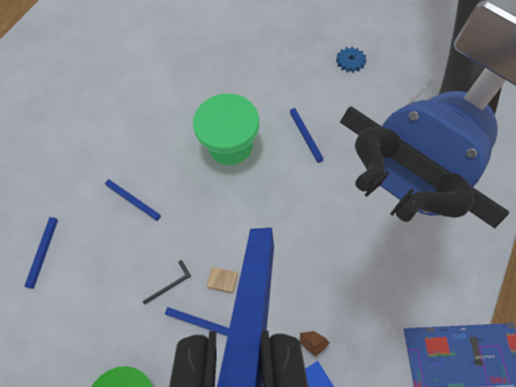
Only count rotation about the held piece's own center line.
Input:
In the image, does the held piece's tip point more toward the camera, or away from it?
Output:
Away
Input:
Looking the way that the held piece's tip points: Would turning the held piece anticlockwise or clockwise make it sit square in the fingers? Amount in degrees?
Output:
7 deg clockwise
